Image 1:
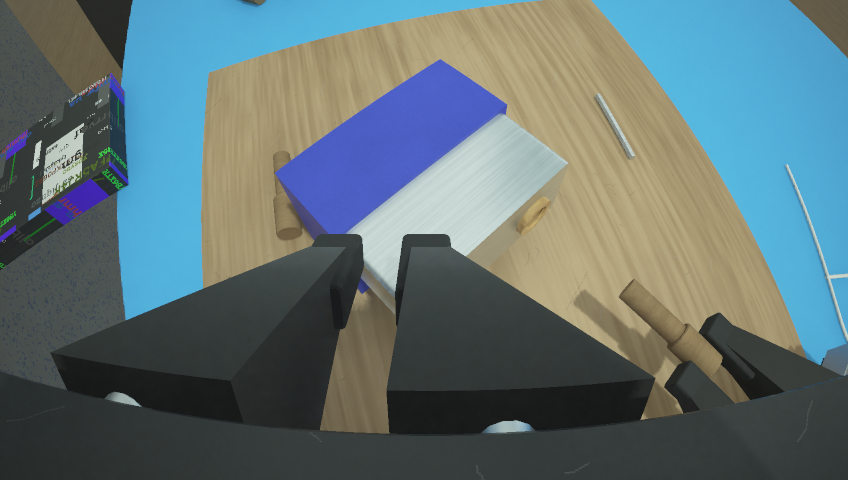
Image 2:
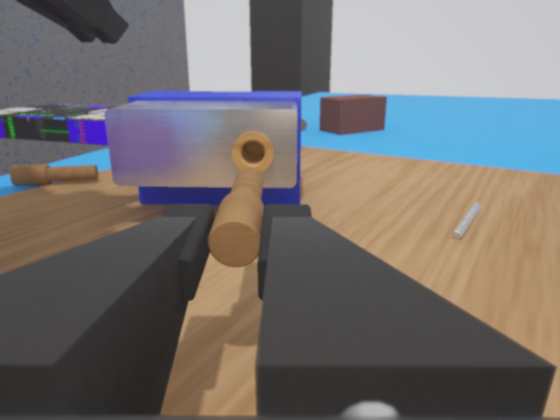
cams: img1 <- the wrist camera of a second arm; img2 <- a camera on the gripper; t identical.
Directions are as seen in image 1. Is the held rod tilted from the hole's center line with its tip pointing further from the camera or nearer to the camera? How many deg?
nearer, 3 deg

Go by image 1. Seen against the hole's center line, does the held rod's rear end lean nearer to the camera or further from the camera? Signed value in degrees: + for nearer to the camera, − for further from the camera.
-3

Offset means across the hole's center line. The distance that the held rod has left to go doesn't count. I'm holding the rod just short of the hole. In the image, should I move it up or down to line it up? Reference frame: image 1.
down

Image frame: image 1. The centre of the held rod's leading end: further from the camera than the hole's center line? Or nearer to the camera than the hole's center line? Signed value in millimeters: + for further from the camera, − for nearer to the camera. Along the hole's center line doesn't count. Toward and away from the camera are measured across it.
1.4

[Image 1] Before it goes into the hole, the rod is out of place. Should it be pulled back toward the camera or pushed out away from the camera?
Pulled back

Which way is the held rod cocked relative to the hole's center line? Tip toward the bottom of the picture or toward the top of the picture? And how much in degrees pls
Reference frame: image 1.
down, 1 deg
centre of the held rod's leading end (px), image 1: [626, 288]
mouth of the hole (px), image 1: [536, 218]
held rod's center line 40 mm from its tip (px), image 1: [701, 358]
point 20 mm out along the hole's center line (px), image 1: [576, 253]
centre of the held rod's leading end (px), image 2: [249, 180]
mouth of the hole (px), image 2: [252, 153]
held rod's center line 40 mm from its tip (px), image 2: [237, 233]
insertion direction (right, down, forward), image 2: [0.04, -0.33, 0.94]
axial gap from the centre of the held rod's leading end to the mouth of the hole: 42.1 mm
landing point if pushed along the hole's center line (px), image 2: [260, 152]
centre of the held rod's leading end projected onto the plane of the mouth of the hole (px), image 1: [541, 213]

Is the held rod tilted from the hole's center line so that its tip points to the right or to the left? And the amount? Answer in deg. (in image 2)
left, 2 deg

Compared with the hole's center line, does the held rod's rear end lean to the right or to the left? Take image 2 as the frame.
right

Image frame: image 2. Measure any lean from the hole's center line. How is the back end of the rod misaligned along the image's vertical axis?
Tilted down

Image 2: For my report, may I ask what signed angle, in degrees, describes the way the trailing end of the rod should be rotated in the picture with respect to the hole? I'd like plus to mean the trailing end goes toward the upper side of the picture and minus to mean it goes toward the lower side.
+2°
